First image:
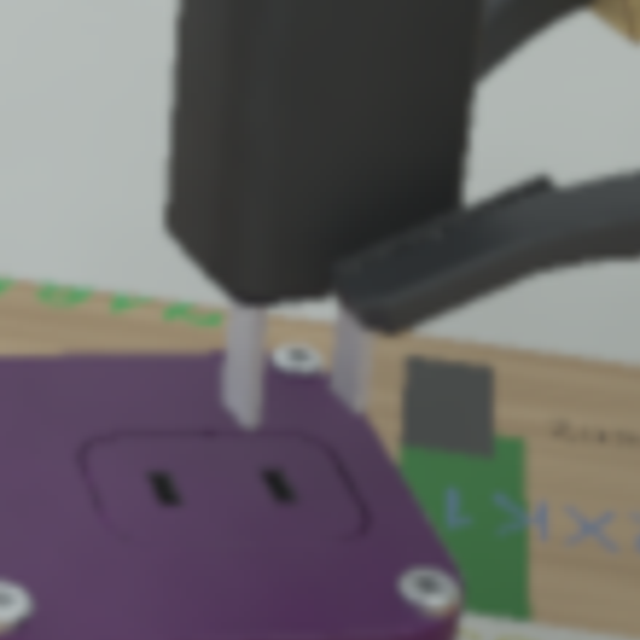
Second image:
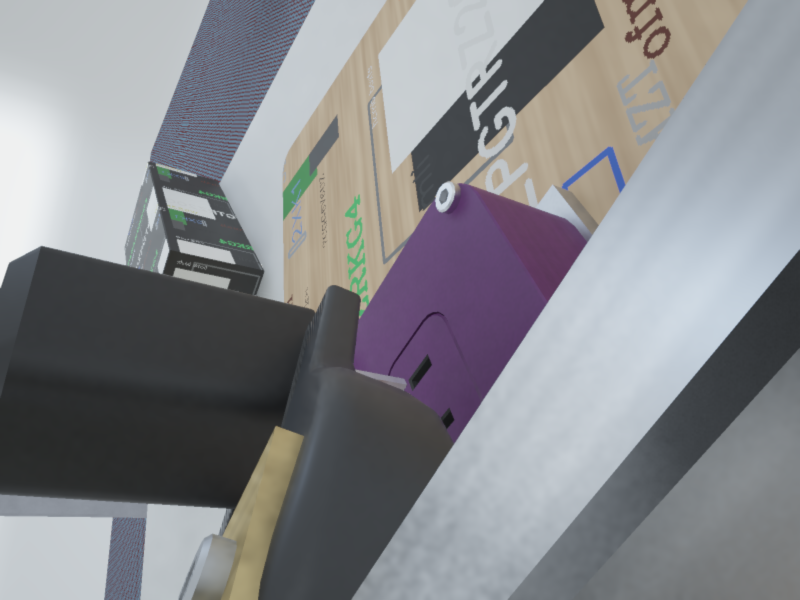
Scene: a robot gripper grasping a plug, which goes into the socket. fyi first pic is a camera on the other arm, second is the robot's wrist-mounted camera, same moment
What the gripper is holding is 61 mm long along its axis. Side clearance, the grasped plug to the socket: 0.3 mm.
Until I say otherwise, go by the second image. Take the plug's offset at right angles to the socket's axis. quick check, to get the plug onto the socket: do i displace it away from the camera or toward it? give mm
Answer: away from the camera, 7.0 mm

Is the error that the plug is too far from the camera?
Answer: No

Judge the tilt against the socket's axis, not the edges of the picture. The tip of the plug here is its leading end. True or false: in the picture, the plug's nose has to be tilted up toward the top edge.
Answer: True

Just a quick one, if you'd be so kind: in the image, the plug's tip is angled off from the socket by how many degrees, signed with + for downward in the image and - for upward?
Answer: +2°

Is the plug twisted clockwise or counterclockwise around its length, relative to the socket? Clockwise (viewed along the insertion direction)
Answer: counterclockwise

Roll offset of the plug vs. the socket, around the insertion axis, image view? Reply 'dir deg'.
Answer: ccw 8

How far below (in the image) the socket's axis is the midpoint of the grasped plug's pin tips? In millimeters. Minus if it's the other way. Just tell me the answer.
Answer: 4.2

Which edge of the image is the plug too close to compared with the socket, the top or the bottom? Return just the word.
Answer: bottom
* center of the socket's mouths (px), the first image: (221, 486)
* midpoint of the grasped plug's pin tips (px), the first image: (294, 408)
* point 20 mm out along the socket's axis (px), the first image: (241, 322)
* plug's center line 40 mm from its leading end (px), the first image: (324, 63)
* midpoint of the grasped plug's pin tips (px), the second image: (410, 421)
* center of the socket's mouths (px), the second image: (430, 398)
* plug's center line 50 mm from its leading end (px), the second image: (82, 371)
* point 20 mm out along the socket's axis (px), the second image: (331, 386)
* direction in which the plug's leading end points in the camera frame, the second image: [0.84, 0.22, 0.49]
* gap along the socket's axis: 8.1 mm
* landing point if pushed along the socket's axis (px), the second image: (450, 425)
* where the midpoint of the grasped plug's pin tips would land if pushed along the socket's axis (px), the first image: (286, 473)

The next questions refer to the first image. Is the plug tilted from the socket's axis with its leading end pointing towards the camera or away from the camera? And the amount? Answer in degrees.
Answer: 0°
